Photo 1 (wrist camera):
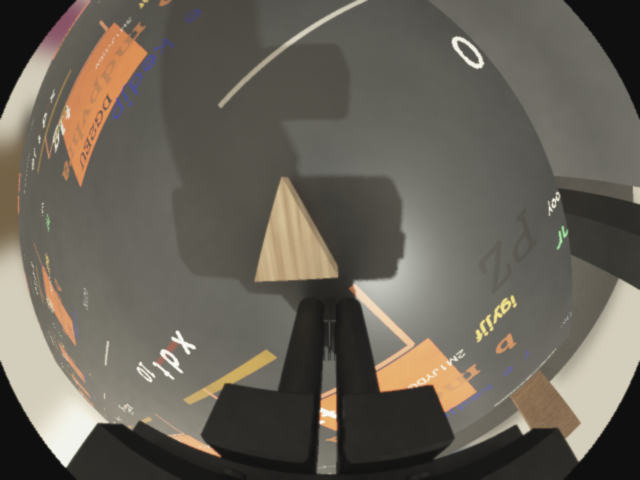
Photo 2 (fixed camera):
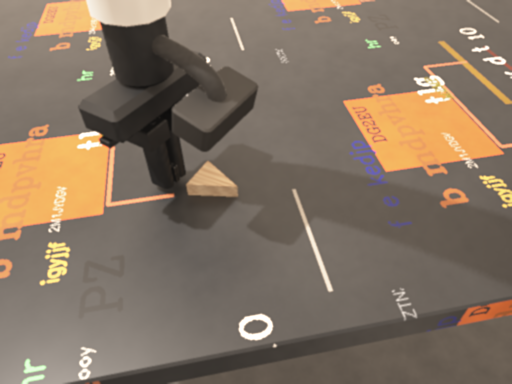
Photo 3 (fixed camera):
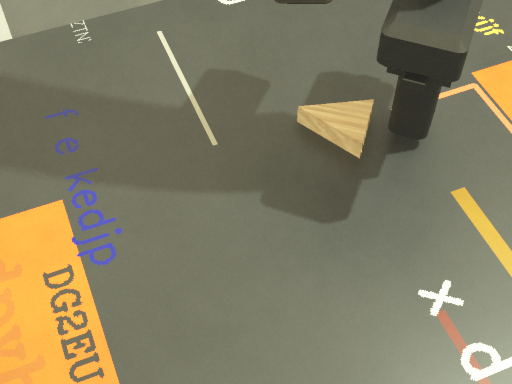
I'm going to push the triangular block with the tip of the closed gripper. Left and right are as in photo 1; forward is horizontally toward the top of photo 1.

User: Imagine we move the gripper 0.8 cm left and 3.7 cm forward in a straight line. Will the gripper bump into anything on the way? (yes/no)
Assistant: yes
